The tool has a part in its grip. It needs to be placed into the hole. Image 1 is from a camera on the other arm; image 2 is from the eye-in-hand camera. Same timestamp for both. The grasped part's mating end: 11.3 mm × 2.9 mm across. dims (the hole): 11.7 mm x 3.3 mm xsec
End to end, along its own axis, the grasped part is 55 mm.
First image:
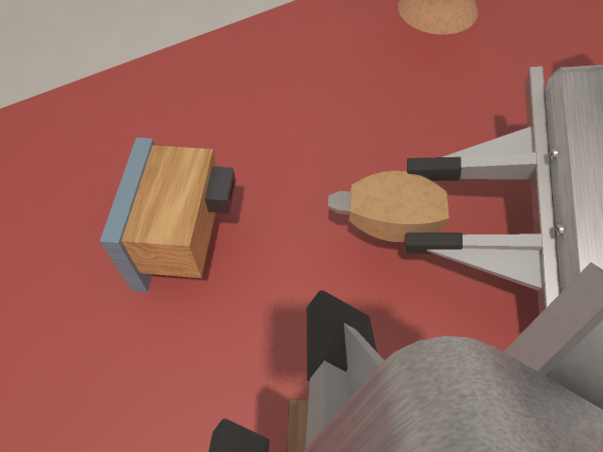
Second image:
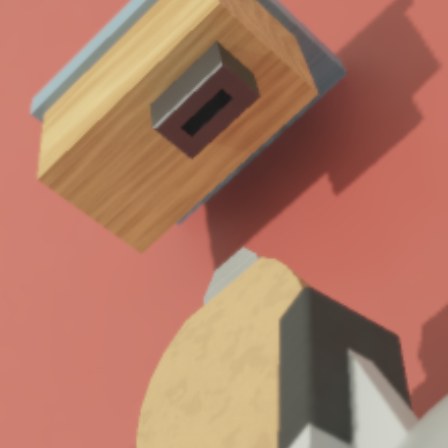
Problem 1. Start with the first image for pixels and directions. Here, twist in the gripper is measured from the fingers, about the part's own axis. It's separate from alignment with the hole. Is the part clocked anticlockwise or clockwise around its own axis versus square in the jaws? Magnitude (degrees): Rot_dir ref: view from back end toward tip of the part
14.8° clockwise
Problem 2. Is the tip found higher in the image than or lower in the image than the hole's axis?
lower
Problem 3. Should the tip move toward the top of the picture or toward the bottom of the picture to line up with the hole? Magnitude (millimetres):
1.9 mm up
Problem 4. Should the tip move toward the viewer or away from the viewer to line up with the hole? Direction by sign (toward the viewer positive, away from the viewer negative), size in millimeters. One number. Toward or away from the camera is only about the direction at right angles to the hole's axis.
0.2
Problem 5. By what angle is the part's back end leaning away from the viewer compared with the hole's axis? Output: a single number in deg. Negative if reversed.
0.3
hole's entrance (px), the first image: (231, 190)
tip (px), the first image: (328, 201)
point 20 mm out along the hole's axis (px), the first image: (273, 193)
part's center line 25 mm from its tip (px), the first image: (381, 205)
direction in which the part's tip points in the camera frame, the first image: [-1.00, -0.07, 0.05]
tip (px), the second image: (232, 261)
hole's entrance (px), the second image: (206, 113)
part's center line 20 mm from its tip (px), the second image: (249, 346)
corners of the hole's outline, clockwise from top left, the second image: (180, 127), (221, 88), (233, 98), (191, 137)
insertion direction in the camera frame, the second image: [-0.16, -0.49, 0.86]
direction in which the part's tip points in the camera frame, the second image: [-0.16, -0.49, 0.86]
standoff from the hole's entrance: 46.5 mm
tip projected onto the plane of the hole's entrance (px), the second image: (206, 121)
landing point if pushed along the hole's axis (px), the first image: (231, 194)
